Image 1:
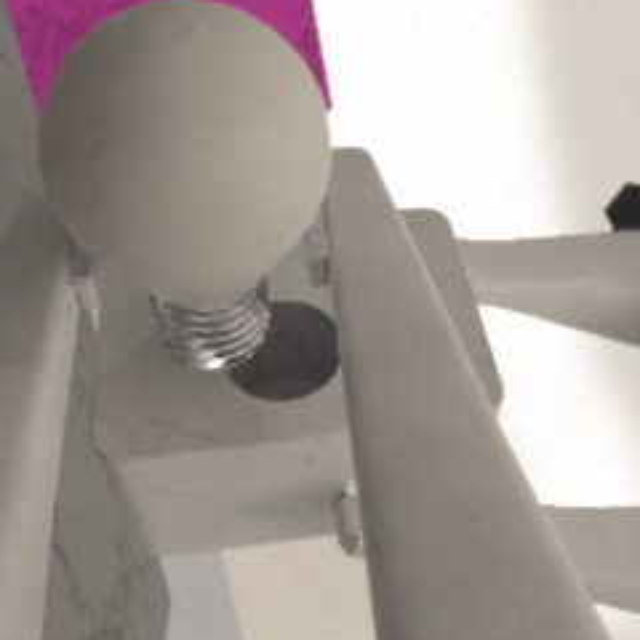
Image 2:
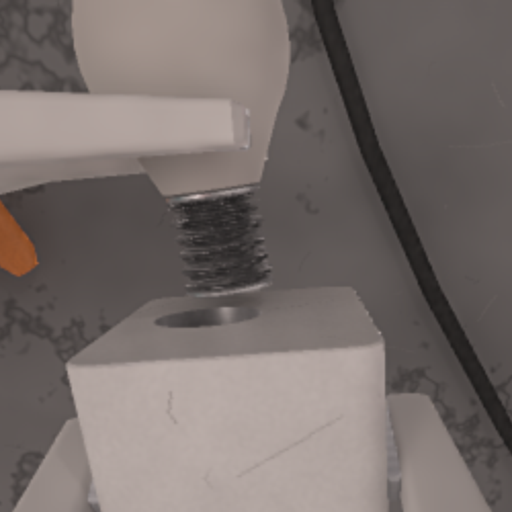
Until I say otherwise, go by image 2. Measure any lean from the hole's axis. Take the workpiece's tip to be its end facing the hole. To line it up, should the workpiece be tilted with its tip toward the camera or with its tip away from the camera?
Tilt it 2° with its tip toward the camera.
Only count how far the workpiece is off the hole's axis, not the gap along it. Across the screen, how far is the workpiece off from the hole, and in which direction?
3.8 mm to the right
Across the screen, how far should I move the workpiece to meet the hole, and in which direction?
3.8 mm to the left
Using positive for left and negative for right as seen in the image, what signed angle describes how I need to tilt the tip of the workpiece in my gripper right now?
4°
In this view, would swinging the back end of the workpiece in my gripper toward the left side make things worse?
Yes
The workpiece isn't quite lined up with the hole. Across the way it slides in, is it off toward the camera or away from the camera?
away
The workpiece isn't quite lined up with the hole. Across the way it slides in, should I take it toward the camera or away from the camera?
toward
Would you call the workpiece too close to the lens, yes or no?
No
